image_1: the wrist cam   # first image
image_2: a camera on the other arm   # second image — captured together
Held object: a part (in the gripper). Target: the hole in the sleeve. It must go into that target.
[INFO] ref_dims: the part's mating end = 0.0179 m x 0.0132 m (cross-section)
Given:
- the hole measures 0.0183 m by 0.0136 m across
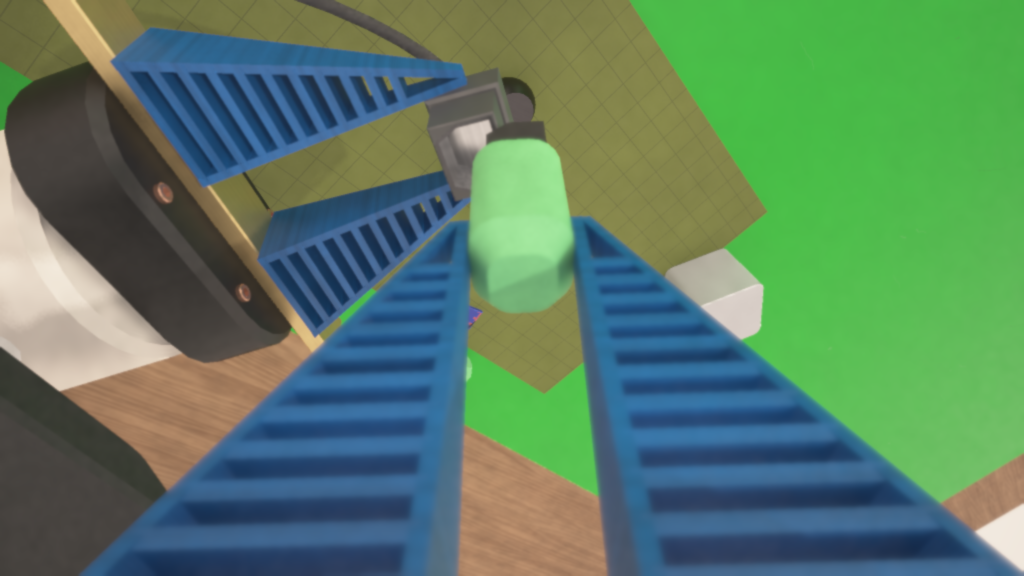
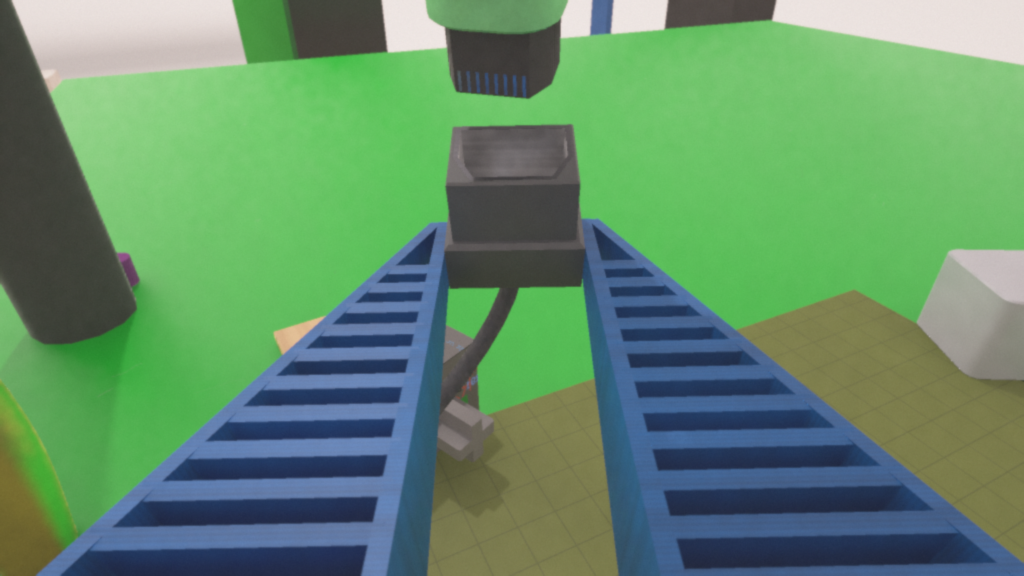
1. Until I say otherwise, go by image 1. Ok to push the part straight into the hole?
Not yet. Turn the part 12.8 degrees anticlockwise, as seen from its back end. Shift the part 10.4 mm to the left and 5.0 mm further from the camera. Then slide it straight in.
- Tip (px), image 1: x=515, y=157
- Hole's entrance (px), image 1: x=473, y=159
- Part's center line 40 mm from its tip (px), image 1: x=521, y=262
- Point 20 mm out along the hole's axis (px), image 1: x=469, y=203
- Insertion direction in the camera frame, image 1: [-0.01, -0.66, 0.75]
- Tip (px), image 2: x=501, y=77
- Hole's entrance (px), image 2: x=512, y=151
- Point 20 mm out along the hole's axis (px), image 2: x=509, y=33
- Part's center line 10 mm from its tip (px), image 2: x=499, y=17
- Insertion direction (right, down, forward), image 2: [0.02, 0.67, 0.74]
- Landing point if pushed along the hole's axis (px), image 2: x=503, y=115
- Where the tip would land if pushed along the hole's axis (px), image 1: x=515, y=142
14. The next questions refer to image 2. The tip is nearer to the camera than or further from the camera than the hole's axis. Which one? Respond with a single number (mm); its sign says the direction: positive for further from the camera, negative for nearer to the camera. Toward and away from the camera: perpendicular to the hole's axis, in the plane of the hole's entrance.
11.4
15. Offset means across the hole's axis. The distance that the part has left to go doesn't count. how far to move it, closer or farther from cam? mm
closer, 11.4 mm
